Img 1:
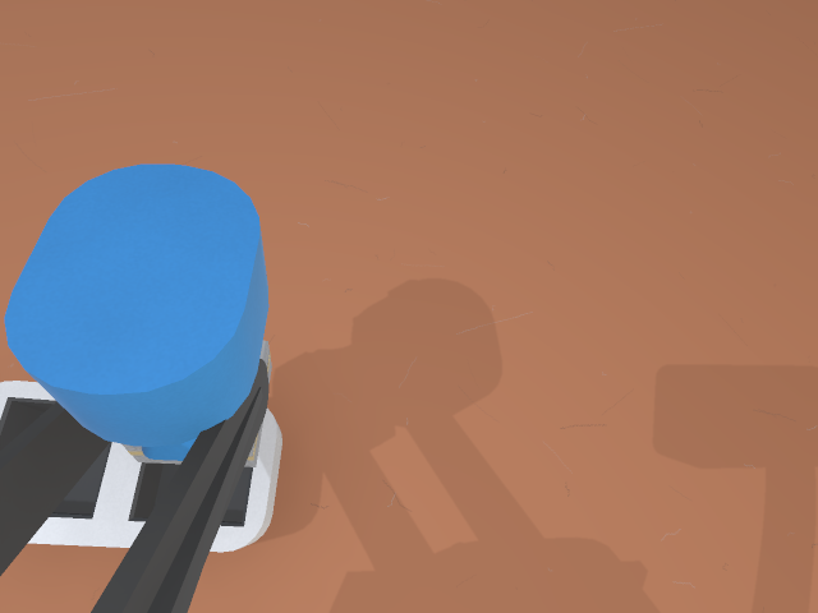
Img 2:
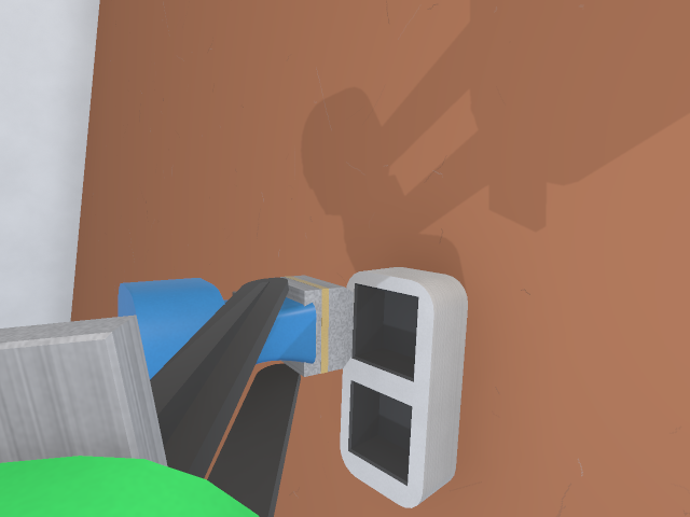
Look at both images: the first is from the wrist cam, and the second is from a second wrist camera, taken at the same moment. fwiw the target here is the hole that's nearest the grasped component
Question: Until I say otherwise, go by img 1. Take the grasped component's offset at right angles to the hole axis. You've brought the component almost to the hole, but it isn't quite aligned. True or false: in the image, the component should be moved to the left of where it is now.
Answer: True
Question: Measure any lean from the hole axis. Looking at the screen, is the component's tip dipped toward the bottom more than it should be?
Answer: Yes
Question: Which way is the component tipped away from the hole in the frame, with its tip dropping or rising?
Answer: dropping
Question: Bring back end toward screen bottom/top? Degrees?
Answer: Toward screen bottom, 12°
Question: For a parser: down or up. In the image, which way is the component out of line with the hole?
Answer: up
